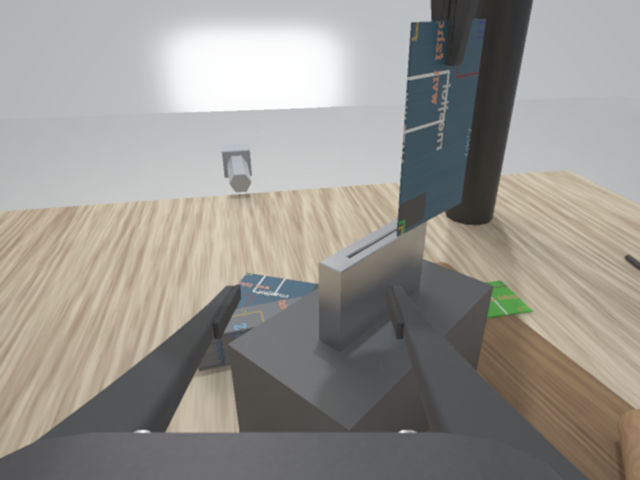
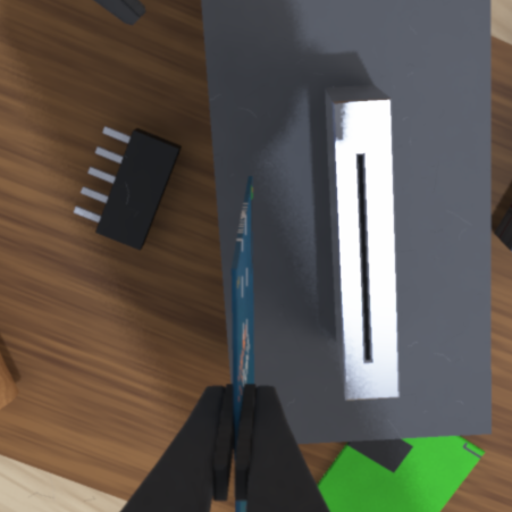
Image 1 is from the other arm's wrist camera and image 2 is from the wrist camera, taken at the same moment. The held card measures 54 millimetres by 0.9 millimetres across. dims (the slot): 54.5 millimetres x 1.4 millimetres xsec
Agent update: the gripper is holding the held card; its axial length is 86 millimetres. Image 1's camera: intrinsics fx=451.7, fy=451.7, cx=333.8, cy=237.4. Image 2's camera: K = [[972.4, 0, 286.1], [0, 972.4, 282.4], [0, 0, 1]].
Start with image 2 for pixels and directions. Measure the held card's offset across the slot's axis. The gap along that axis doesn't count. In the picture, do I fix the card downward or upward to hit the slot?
Fix it upward in the picture.
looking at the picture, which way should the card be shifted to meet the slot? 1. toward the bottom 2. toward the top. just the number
2
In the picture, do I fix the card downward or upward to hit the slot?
Fix it upward in the picture.
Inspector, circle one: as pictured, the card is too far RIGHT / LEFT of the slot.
Left
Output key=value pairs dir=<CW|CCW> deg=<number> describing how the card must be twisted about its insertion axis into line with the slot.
dir=CCW deg=3
